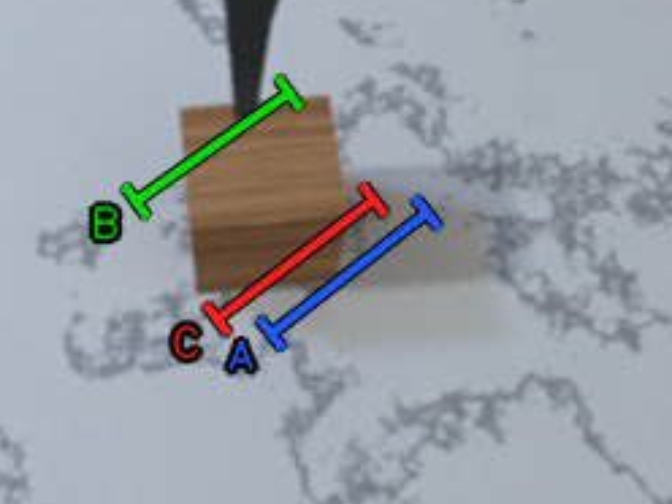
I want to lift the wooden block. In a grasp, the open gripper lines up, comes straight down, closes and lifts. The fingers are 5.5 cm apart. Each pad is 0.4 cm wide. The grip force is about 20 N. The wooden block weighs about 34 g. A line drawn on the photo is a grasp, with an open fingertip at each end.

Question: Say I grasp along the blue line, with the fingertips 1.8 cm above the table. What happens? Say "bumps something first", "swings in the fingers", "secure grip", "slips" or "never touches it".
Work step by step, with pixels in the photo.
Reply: Open fingertips: (271, 333) and (426, 212)
Way in: clear.
Between the pads: nothing. They close 0.4 cm to the side of it.
Answer: never touches it
